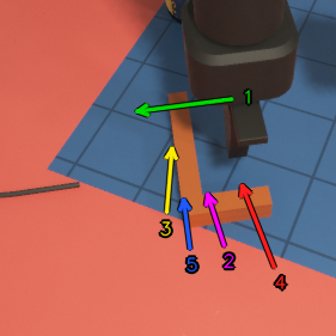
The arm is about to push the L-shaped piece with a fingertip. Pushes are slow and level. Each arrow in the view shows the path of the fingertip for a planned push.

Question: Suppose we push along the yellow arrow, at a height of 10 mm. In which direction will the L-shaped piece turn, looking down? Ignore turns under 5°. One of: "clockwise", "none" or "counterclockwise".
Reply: none
